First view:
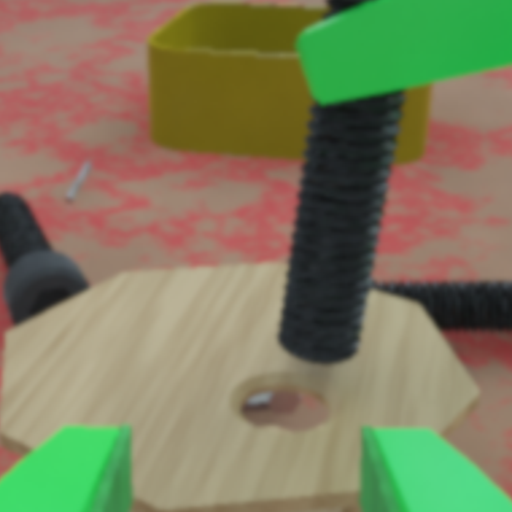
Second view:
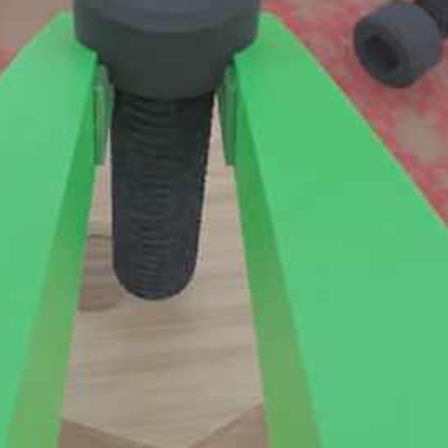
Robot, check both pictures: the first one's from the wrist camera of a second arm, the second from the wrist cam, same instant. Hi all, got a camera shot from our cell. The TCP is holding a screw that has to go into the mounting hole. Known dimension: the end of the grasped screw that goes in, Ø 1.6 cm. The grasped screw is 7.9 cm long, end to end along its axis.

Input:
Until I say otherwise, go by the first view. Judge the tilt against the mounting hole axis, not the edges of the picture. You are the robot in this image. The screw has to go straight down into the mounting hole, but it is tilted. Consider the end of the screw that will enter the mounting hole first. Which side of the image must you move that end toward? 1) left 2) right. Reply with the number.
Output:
2
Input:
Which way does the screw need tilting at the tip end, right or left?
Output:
Right
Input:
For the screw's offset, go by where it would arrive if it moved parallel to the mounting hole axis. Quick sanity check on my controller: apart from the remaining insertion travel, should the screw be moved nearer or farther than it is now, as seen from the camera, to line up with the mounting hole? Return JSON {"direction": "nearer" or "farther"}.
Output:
{"direction": "nearer"}
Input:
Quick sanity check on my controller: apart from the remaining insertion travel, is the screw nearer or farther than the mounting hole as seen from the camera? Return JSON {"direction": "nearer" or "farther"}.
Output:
{"direction": "farther"}
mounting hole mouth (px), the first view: (285, 400)
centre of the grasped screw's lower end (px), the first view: (317, 344)
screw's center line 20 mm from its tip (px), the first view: (333, 247)
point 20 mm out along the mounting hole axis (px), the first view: (288, 302)
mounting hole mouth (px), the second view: (93, 267)
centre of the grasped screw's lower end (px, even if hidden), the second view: (154, 261)
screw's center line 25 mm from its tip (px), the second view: (157, 186)
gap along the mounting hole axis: 0.6 cm
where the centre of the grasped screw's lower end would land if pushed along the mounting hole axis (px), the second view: (154, 279)
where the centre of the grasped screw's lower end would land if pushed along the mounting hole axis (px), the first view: (316, 372)
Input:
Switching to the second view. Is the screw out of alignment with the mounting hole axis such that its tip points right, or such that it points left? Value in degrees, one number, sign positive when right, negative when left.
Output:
-1.2
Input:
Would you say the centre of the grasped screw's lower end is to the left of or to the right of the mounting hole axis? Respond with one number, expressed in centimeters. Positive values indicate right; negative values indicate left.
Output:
+1.1
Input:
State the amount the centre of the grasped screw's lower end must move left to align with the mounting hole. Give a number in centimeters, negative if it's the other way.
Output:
+1.1
